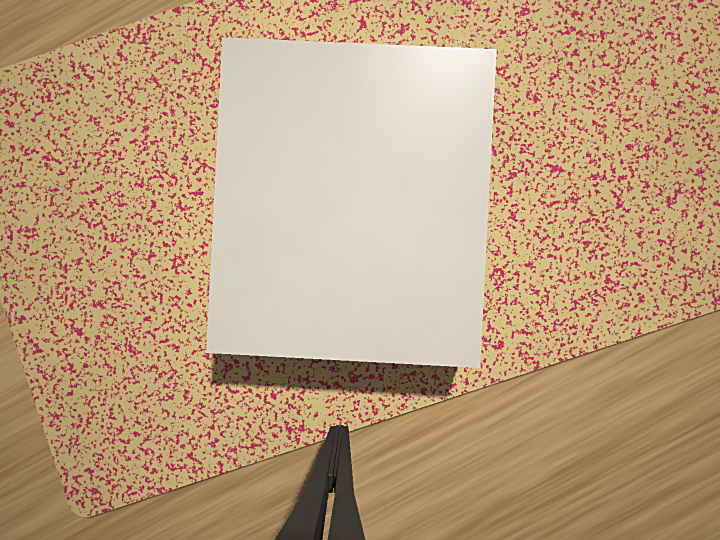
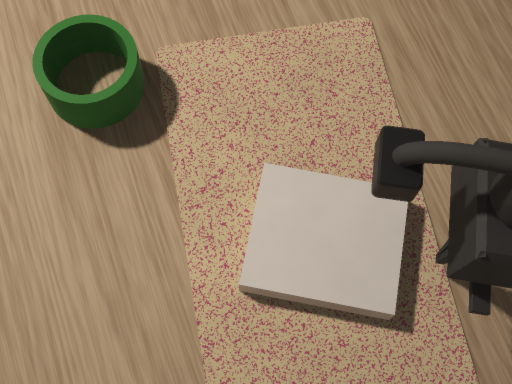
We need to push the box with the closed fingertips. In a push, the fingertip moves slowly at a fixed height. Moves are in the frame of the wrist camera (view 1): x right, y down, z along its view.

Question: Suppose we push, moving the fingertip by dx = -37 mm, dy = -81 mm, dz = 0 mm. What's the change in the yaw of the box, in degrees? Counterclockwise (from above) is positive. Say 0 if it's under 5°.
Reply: -25

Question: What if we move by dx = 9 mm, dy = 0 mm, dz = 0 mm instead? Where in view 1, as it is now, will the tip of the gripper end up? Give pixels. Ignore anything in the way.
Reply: [361, 432]

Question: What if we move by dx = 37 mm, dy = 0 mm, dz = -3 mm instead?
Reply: [425, 435]

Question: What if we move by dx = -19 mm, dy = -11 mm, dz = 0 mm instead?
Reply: [295, 405]

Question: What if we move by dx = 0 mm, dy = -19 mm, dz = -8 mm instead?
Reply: [338, 394]
